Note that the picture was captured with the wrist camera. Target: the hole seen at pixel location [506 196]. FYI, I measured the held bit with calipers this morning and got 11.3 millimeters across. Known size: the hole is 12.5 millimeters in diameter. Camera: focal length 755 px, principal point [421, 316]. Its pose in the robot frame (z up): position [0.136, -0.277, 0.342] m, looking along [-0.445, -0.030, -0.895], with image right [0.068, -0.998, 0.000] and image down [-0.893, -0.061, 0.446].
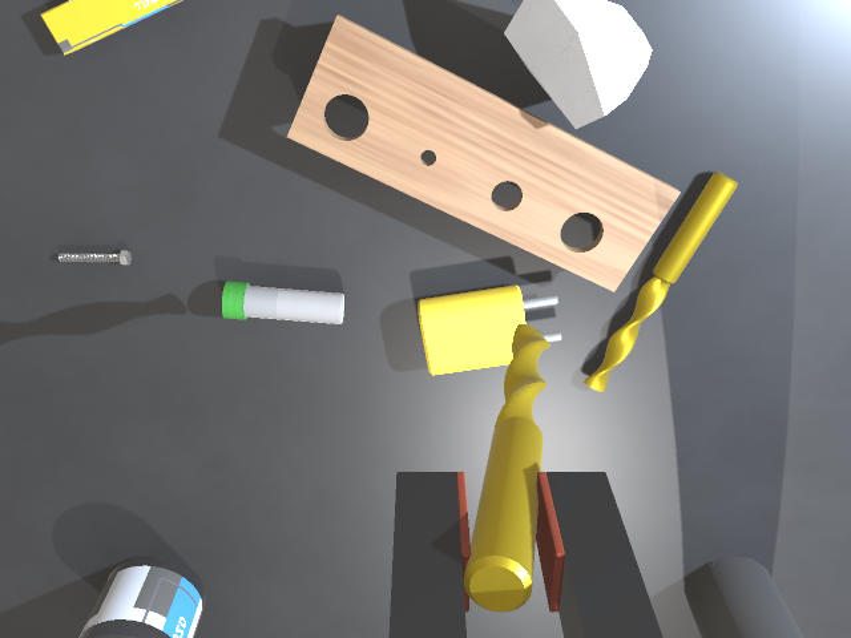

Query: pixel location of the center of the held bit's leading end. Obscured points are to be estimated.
[532, 336]
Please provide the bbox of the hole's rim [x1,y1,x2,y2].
[491, 181, 522, 211]
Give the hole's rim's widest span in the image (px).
32
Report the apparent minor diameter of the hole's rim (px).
30
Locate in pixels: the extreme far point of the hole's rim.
[511, 210]
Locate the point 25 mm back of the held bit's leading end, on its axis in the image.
[527, 369]
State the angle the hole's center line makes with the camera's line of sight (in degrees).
18.5
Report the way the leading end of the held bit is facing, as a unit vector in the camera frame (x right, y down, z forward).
[0.19, -0.34, 0.92]
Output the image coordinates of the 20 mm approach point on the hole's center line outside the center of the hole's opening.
[512, 212]
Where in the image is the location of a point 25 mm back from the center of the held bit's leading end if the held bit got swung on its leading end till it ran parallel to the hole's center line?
[544, 379]
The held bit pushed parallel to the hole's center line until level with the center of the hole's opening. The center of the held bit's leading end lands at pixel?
[503, 234]
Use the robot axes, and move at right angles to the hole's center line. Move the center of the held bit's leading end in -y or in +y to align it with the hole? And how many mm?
0.6 mm +y
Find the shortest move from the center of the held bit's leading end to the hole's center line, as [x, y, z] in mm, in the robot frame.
[16.2, 0.6, 0.0]
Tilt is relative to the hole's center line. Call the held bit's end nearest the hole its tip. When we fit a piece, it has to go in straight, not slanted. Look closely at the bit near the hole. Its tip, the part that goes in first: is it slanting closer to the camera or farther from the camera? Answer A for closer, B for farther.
B
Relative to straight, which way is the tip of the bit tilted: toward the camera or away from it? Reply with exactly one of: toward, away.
away
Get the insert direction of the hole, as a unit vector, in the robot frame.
[0.00, 0.00, -1.00]
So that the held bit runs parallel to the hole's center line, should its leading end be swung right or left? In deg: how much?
8.0 deg left
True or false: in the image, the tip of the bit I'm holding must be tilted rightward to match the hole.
False
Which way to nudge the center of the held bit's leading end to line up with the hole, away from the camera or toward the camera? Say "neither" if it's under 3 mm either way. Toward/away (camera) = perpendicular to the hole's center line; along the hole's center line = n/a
Toward
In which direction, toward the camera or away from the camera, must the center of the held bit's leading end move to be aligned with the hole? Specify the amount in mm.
15.1 mm toward
